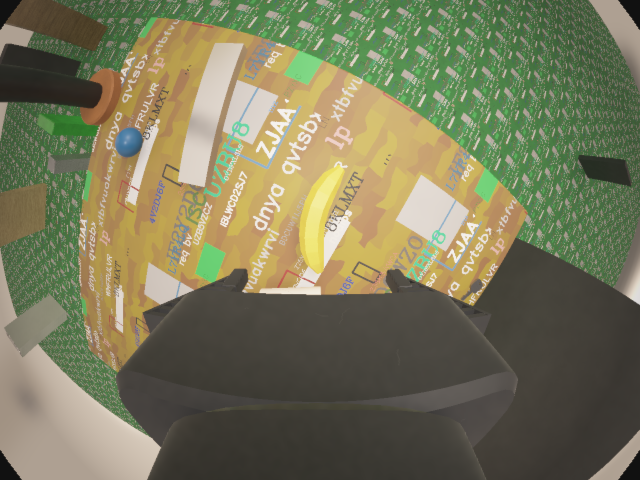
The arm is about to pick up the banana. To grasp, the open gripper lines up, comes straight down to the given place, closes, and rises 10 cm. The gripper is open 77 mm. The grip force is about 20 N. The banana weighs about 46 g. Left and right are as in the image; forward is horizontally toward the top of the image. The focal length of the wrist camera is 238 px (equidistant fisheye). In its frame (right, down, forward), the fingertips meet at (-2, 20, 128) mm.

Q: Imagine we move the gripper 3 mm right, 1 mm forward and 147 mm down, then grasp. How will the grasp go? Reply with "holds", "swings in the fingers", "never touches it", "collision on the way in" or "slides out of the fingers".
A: holds

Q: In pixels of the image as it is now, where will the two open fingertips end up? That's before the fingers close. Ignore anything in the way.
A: (286, 219) and (353, 219)

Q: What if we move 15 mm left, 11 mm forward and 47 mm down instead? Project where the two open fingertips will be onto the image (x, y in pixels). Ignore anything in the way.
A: (244, 234) and (349, 234)

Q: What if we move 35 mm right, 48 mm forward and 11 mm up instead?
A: (308, 188) and (461, 195)

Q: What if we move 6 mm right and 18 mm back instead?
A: (261, 302) and (391, 302)

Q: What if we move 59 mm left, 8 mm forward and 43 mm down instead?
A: (191, 240) and (288, 240)

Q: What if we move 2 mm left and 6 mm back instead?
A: (246, 284) and (381, 285)

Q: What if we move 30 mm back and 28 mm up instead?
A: (242, 349) and (391, 350)

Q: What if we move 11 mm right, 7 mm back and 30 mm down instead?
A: (276, 265) and (388, 266)

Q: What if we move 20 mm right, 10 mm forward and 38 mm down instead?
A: (289, 238) and (399, 239)
